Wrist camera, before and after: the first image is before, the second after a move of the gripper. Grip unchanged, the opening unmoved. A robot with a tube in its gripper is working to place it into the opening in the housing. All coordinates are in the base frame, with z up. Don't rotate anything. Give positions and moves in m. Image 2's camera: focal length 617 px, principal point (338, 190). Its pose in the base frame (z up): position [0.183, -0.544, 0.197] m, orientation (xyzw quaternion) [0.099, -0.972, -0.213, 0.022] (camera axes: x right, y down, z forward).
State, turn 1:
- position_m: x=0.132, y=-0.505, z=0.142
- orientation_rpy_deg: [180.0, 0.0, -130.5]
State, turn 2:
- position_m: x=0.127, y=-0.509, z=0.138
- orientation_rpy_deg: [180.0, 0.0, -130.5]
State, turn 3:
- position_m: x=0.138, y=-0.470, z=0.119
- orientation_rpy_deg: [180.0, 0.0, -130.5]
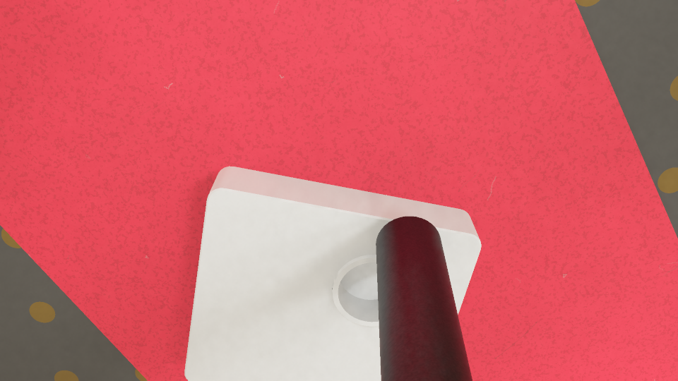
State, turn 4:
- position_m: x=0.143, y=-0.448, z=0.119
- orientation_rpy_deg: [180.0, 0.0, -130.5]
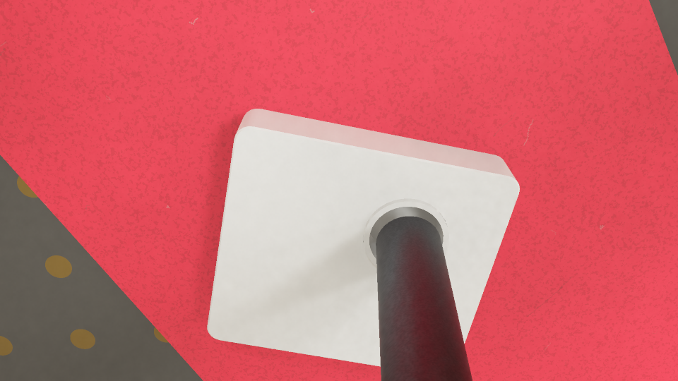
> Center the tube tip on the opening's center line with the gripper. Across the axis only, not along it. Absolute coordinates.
x=0.143, y=-0.447, z=0.119

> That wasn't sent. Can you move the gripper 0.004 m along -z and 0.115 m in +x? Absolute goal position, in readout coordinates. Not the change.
x=0.258, y=-0.448, z=0.115

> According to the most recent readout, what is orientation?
[180.0, 0.0, -130.5]

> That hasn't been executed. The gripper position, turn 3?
x=0.138, y=-0.470, z=0.119
